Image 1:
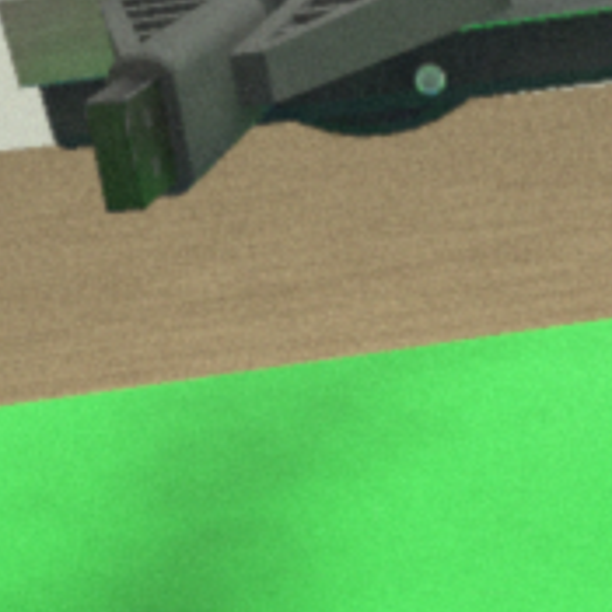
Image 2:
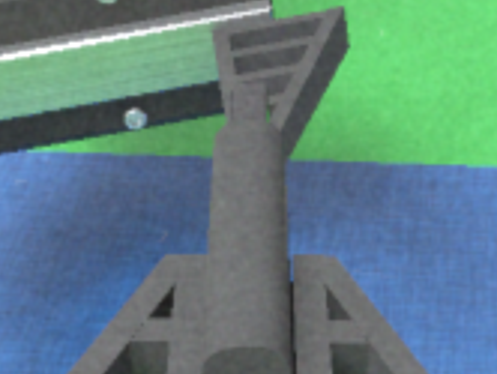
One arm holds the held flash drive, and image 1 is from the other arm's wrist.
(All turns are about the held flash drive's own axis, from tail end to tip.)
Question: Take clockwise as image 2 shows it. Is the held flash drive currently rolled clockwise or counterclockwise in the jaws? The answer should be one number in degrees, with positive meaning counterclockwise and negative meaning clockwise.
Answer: 4

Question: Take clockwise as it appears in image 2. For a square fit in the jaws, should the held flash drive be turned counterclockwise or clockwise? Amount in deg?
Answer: Clockwise, 4°
